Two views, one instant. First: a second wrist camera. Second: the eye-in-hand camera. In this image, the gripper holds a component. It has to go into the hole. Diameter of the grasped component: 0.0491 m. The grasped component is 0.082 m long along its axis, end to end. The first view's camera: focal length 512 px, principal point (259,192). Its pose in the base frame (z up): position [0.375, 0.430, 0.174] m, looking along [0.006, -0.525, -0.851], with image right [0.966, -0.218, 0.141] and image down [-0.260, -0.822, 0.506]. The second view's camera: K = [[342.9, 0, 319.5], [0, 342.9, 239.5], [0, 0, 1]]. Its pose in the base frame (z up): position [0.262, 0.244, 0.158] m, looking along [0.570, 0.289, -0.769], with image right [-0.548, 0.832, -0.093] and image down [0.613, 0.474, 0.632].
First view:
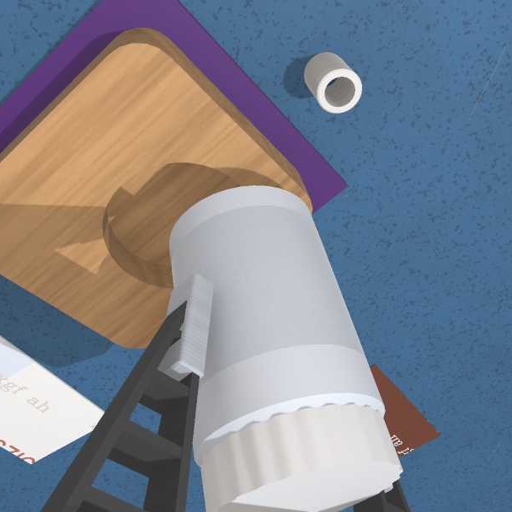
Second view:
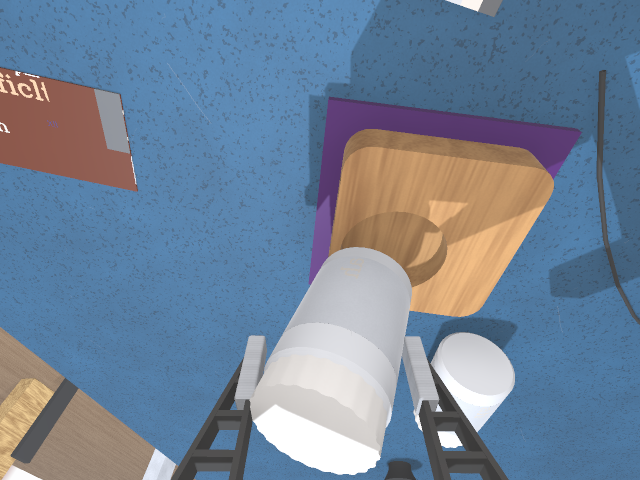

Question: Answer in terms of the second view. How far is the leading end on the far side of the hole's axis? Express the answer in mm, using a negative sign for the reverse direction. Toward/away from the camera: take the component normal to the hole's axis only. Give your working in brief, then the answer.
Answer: The second view: leading end at (364,285), hole at (392,254)
The first view: leading end at (241,233), hole at (181,230)
Let g be the gap along the axis, d the offset away from the second view's camera, and s the offset to the right in the second view
s ≈ -15.2 mm
In the second view it looks 14.6 mm out along the axis: 0.67 g + 0.74 d + 0.05 s = 14.6
In the first view it looks 1.5 mm out along the axis: 0.57 g - 0.7 d - 0.44 s = 1.5
Solving: g = 7.8 mm, d = 13.7 mm
Answer: 13.7
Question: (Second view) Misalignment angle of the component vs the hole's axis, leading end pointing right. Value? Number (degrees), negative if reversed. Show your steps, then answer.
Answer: Leading end at (364,285)
50 mm back along its center line: (338,358)
If it were straight, that would be at (365,373)
The difference has a component of 25.7 px left
At about 2.42 px/mm, that's 25.7 / 2.42 = 10.6 mm
Its back end leans asin(10.6 / 50) = 12° that way, so its leading end points right
Answer: 12
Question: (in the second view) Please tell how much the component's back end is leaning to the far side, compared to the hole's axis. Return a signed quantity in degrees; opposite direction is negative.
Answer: -10
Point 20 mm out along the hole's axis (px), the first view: (182,266)
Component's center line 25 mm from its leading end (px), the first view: (256,294)
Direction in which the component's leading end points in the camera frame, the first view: [-0.21, -0.70, 0.68]
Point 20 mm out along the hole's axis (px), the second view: (395,283)
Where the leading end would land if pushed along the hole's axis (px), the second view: (364,274)
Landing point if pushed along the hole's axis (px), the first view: (238,220)
